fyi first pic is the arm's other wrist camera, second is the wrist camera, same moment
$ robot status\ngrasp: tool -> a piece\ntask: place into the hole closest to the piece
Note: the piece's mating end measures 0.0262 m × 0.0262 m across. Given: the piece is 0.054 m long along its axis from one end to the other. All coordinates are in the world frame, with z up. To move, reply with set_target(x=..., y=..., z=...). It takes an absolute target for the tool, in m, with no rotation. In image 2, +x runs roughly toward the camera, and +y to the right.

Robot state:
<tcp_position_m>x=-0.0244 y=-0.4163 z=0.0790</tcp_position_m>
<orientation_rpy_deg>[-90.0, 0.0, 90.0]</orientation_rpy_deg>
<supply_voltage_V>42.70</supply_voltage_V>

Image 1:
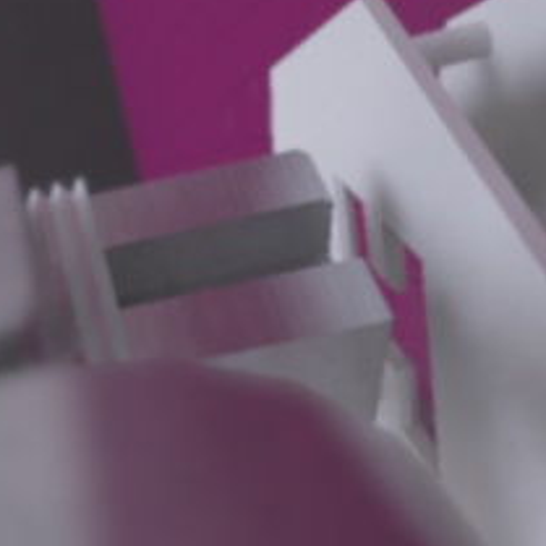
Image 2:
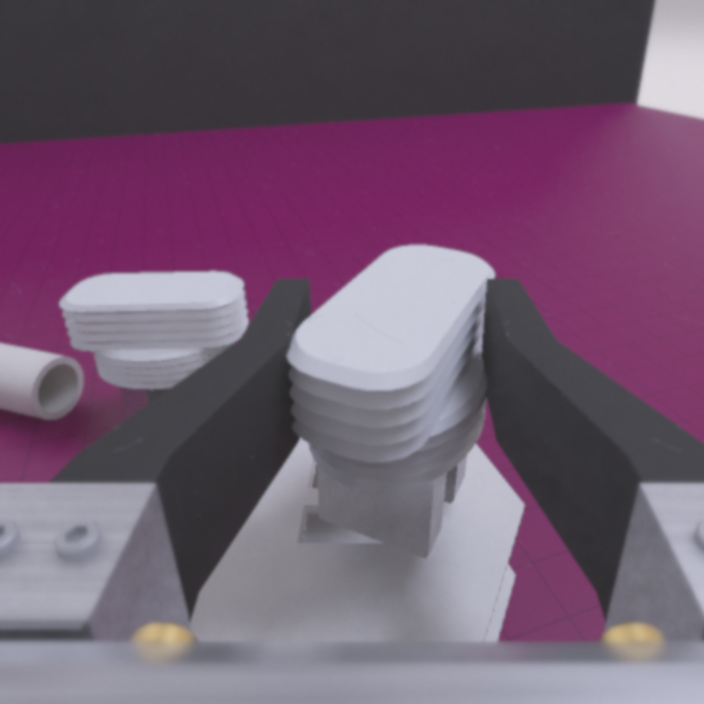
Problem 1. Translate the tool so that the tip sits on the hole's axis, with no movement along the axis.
set_target(x=-0.0327, y=-0.4243, z=0.0790)

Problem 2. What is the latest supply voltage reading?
42.70 V

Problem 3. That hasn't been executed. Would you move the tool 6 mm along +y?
set_target(x=-0.0244, y=-0.4103, z=0.0790)
